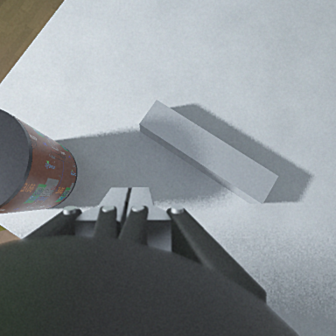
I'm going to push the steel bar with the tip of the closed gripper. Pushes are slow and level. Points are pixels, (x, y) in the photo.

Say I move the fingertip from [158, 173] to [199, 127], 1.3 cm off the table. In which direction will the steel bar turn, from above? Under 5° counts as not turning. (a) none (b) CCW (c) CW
c
